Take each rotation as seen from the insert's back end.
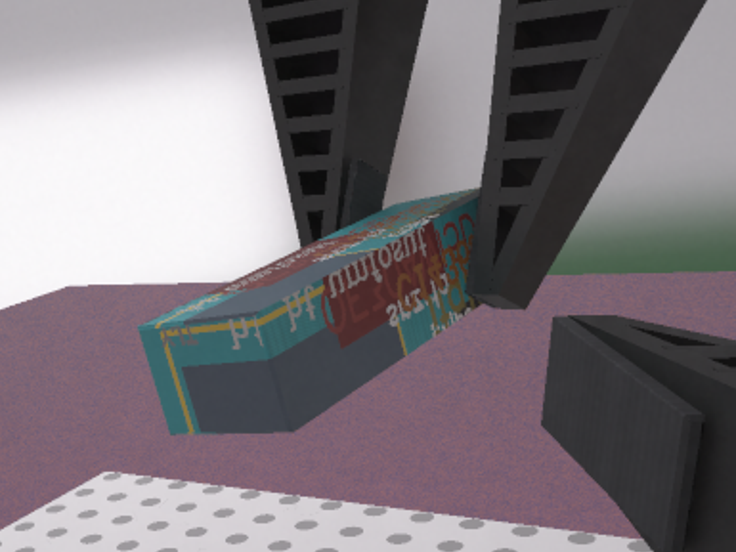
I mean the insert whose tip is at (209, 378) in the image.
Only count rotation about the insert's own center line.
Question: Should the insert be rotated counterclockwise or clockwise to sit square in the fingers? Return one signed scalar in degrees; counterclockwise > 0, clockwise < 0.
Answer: 8

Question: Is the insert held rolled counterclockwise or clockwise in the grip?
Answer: Clockwise
